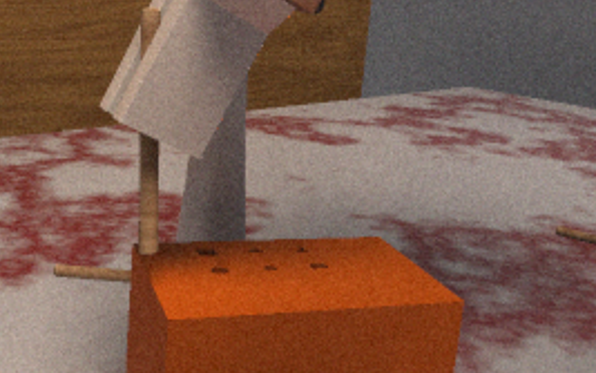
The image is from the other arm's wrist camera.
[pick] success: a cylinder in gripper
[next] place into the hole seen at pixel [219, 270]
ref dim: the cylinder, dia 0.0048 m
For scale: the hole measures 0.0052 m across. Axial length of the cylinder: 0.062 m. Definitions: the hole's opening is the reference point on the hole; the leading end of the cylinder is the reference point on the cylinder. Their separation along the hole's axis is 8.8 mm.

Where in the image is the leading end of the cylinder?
[148, 254]
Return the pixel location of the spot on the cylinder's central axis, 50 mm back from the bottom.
[150, 57]
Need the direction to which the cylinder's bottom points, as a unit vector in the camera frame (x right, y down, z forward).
[-0.03, 1.00, 0.07]
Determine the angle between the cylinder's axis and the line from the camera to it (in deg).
79 degrees
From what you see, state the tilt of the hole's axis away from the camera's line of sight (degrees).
69 degrees
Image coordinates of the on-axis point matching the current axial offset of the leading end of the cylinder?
[222, 240]
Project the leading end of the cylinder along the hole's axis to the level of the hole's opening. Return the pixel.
[146, 286]
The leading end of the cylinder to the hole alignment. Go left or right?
Right
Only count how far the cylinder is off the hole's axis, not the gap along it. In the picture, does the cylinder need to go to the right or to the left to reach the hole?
It needs to go to the right.
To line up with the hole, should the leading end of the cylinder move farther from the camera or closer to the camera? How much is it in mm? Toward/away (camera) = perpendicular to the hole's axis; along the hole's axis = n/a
Farther, 14 mm
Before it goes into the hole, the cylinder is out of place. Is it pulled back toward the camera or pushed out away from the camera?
Pulled back
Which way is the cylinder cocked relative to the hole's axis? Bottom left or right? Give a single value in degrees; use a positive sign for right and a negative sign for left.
+3
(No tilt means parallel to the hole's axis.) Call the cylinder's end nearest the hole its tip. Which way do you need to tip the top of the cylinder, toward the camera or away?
toward
